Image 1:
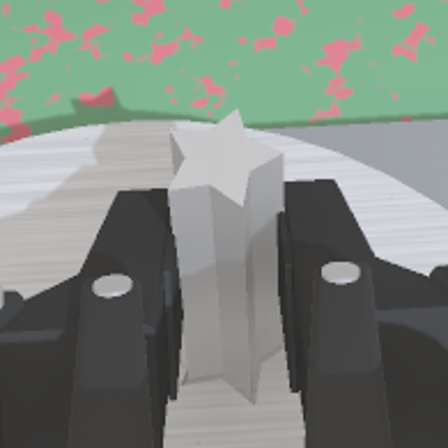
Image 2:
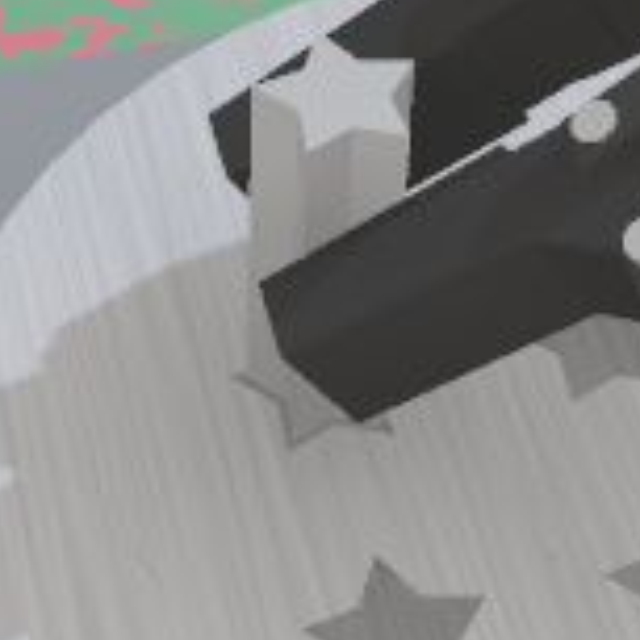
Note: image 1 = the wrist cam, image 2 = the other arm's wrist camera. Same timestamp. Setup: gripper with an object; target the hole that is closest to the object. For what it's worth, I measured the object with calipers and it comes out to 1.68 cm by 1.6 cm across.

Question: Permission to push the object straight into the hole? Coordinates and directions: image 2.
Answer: Yes. It's lined up and straight, so slide it straight in.
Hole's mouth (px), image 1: (232,344)
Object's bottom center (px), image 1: (231,344)
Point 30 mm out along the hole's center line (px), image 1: (225,234)
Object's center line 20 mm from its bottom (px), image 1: (227,274)
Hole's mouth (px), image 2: (322,384)
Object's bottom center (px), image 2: (322,383)
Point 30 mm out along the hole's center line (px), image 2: (331,212)
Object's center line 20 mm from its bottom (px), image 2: (329,271)
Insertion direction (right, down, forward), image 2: [0.05, 0.67, 0.74]
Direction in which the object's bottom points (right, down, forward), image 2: [0.04, 0.67, 0.74]
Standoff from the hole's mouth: 0.2 mm
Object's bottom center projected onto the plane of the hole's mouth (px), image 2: (322,384)
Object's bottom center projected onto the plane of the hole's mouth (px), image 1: (232,345)
